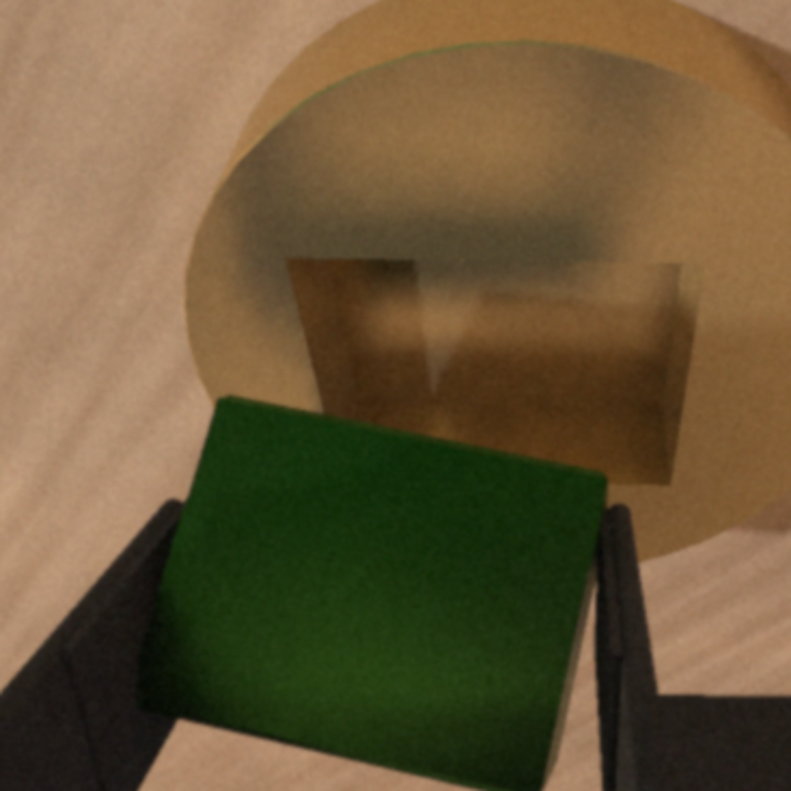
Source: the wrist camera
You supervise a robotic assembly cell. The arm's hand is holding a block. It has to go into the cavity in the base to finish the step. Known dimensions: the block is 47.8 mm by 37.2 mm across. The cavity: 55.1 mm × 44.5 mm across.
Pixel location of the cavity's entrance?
(501, 385)
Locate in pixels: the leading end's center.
(439, 463)
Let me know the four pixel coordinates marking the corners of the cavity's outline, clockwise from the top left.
(284, 257), (705, 263), (670, 485), (341, 482)
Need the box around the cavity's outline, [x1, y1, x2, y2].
[284, 257, 705, 485]
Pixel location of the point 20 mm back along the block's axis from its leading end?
(403, 606)
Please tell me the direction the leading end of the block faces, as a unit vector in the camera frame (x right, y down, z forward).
[0.21, -0.96, 0.19]
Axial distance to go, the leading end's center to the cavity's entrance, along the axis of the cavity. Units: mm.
15.6 mm
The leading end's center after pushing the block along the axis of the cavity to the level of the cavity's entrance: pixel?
(449, 386)
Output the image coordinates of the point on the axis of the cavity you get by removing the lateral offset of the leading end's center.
(496, 463)
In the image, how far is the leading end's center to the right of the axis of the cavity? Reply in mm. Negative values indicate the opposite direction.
-7.8
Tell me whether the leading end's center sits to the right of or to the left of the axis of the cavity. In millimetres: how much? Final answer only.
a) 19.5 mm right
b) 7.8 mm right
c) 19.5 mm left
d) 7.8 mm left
d
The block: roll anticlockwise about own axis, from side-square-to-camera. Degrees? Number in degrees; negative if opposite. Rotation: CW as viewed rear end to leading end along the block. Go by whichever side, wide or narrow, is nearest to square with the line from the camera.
13
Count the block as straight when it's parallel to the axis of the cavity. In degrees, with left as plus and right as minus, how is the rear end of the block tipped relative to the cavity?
+8°
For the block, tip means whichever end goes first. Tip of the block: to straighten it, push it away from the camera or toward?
Away
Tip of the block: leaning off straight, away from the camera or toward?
Toward
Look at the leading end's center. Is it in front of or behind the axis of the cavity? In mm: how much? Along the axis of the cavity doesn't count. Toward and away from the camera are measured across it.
behind, 1.2 mm
